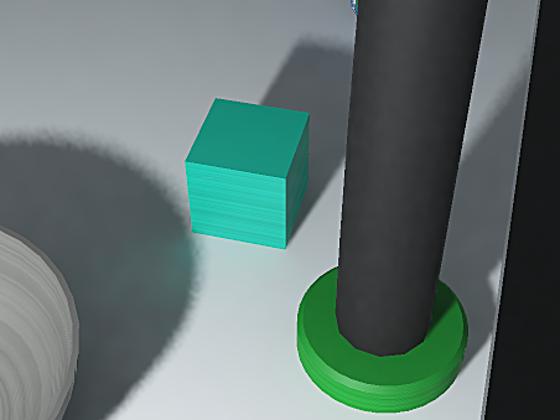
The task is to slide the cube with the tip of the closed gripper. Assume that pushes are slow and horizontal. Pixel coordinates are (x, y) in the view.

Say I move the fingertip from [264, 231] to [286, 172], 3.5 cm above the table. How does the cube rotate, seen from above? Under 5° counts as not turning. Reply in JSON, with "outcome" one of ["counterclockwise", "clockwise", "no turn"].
{"outcome": "counterclockwise"}
